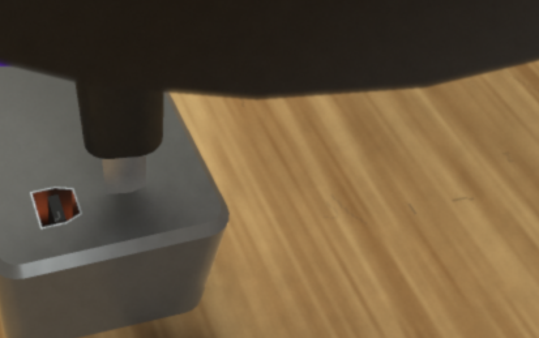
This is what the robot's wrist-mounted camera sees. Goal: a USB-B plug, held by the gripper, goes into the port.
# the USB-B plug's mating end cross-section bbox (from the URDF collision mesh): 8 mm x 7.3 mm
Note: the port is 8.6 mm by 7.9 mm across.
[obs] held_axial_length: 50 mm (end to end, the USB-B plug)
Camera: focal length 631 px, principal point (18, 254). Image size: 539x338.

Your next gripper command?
Swing the USB-B plug's back end 5.9° to the right and 3.2° away from the viewer, pivoting on its lower end. Turn it 15.0° anticlockwise, as seen from its back end. Move the USB-B plug 12.7 mm to the left and 2.5 mm toward the viewer. Then push it straight in.
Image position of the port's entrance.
(56, 205)
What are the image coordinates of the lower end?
(125, 175)
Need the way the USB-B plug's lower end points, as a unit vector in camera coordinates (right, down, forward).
[0.18, 0.49, 0.85]
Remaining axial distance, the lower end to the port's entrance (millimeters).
6.3 mm
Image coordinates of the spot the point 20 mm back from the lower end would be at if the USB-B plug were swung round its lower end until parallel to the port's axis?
(133, 94)
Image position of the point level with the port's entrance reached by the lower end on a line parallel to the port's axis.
(123, 196)
